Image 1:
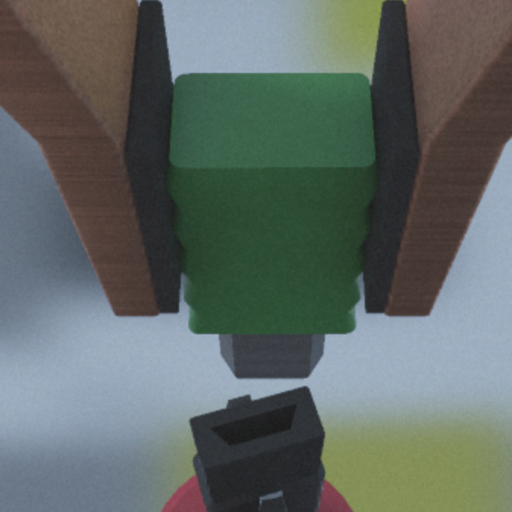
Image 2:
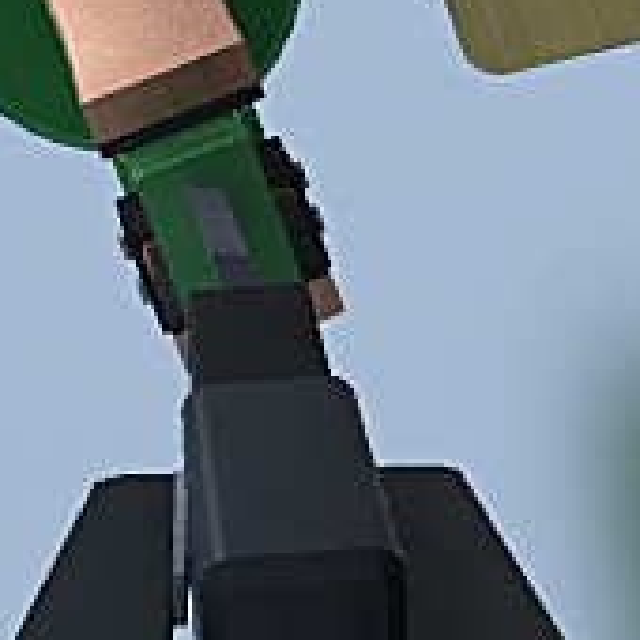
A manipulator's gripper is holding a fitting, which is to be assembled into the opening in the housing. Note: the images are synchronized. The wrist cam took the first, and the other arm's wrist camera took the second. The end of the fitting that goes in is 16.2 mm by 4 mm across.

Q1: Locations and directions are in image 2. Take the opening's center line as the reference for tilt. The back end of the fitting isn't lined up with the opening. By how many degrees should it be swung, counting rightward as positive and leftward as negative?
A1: +5°
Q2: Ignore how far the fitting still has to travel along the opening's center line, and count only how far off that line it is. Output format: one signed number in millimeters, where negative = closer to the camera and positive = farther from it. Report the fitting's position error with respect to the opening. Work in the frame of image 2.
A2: 2.7
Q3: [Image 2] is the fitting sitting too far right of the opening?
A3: yes
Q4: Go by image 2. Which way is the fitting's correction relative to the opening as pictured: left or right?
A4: Left
